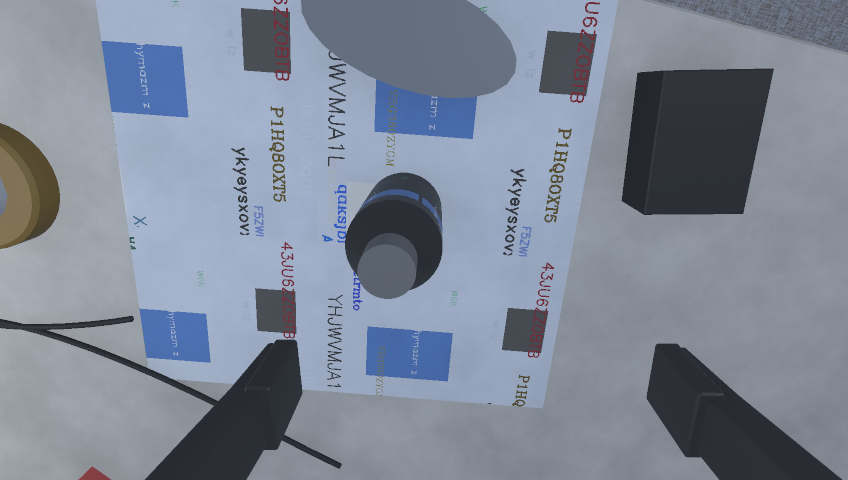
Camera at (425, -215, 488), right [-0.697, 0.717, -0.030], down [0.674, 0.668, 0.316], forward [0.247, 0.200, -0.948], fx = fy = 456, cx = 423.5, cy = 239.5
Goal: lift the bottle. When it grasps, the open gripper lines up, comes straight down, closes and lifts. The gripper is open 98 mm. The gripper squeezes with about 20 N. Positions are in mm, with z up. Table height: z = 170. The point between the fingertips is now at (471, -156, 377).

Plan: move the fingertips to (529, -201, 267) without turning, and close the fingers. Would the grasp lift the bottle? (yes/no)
no
